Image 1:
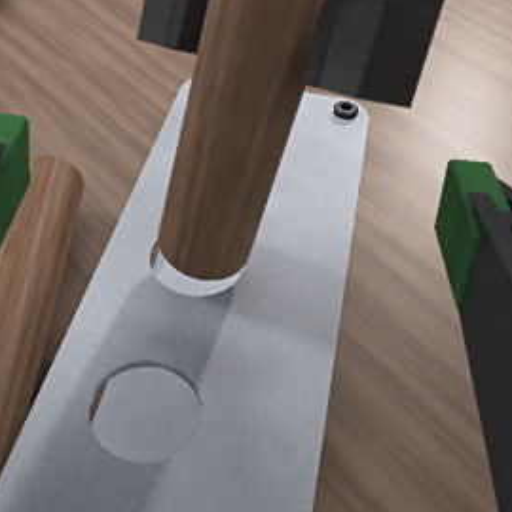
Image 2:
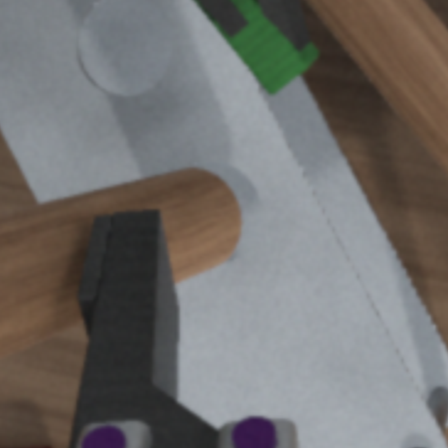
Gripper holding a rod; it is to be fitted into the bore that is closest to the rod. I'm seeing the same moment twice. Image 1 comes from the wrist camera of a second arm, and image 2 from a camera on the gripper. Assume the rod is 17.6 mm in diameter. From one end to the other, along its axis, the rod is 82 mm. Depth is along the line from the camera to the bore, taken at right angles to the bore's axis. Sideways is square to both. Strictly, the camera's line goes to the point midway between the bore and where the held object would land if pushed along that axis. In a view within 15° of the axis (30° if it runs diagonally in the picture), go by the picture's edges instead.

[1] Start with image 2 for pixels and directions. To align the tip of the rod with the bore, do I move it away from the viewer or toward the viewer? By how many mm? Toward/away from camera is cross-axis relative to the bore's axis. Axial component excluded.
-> toward, 1.4 mm
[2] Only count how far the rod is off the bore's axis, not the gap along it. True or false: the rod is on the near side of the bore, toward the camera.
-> False
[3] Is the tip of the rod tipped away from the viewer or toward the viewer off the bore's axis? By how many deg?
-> toward, 10°
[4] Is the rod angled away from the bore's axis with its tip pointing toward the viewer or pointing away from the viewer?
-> toward
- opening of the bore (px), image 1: (196, 258)
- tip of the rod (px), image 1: (204, 241)
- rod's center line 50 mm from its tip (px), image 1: (261, 33)
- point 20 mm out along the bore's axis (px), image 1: (199, 179)
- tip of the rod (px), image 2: (195, 219)
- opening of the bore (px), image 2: (211, 212)
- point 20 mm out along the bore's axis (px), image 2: (174, 229)
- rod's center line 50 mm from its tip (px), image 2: (12, 279)
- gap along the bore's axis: 5.3 mm
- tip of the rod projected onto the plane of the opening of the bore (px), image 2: (204, 214)
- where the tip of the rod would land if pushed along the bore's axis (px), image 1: (203, 261)
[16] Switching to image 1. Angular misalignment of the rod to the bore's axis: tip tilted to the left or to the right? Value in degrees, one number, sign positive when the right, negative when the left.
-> -9
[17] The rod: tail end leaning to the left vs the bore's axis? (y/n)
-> no
